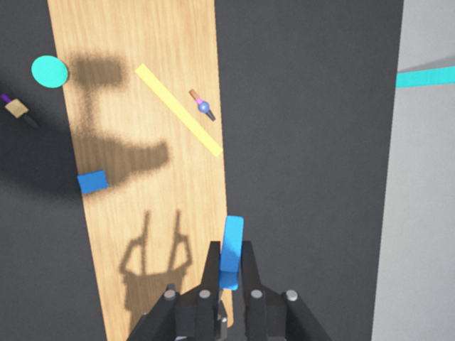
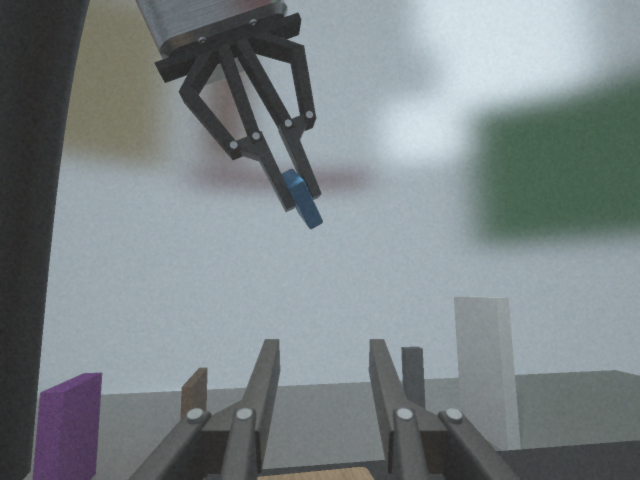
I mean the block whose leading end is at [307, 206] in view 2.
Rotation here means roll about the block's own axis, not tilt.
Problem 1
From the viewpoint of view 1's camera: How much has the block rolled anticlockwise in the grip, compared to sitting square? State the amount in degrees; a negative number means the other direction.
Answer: -6

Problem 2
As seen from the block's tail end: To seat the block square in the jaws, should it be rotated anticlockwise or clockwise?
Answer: anticlockwise
